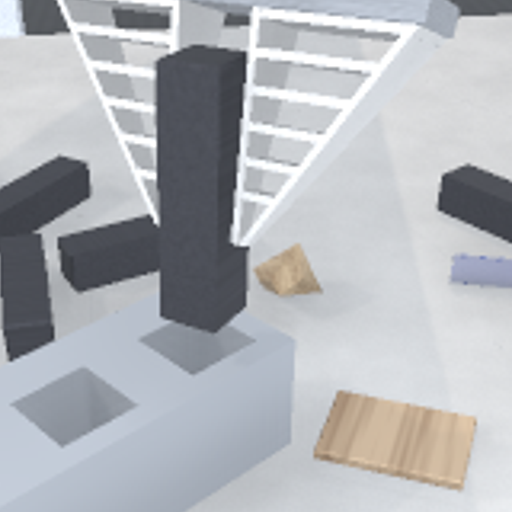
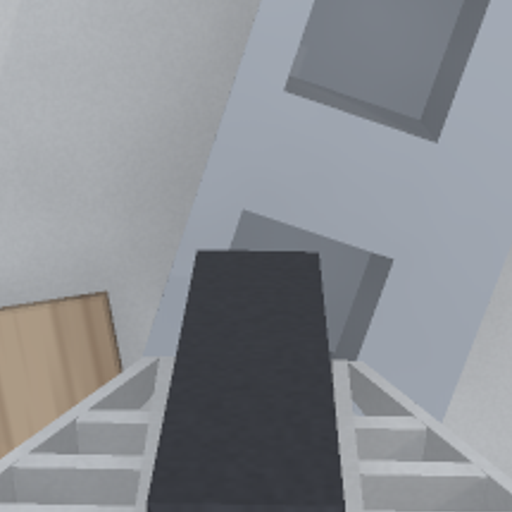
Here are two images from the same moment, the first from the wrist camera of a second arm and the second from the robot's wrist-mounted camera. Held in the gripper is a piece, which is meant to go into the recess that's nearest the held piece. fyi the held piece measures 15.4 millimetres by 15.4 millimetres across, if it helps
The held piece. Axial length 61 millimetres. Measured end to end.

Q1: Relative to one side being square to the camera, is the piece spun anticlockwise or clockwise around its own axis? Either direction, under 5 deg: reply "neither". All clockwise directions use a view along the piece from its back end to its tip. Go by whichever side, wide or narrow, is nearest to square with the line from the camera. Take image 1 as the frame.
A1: Clockwise
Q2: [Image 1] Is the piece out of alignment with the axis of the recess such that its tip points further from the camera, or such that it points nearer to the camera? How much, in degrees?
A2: Nearer, 3 deg
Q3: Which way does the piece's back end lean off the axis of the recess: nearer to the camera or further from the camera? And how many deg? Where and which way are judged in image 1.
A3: Further, 3 deg
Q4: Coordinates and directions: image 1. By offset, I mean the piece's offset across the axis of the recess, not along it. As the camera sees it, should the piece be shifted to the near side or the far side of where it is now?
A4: the far side
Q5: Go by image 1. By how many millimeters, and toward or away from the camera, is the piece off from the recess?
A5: 5.9 mm toward the camera.
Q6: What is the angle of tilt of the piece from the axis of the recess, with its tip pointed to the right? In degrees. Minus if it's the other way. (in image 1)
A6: -2
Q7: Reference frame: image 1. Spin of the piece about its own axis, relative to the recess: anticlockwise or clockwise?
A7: Anticlockwise
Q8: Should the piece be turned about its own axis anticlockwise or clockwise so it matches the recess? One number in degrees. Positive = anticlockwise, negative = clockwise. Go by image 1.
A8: -18
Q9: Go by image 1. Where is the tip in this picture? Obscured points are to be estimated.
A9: [204, 314]
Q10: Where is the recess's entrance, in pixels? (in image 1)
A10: [196, 340]
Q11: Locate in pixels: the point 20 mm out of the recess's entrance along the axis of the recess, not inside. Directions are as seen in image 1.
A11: [194, 272]
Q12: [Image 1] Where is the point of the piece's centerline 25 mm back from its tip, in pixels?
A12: [204, 219]
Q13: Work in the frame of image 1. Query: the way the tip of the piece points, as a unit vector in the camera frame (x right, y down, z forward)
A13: [0.00, 0.81, 0.58]
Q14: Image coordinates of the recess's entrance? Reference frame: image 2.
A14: [292, 307]
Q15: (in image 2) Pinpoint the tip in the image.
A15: [257, 305]
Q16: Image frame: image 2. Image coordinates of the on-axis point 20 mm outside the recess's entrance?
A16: [294, 358]
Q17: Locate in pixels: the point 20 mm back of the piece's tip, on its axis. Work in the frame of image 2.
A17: [254, 372]
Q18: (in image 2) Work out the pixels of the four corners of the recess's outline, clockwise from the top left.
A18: [242, 209], [394, 259], [341, 402], [193, 354]
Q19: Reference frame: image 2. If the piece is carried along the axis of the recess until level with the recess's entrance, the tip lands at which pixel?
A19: [258, 279]
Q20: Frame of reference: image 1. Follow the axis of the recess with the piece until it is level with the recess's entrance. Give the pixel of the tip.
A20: [205, 352]
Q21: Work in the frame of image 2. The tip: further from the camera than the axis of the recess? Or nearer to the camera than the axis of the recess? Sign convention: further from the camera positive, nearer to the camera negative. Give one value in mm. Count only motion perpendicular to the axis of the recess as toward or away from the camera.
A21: -3.9
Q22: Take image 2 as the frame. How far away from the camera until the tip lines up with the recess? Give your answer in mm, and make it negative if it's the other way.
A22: 3.9
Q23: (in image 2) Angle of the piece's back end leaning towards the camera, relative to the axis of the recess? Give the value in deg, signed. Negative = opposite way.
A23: -4
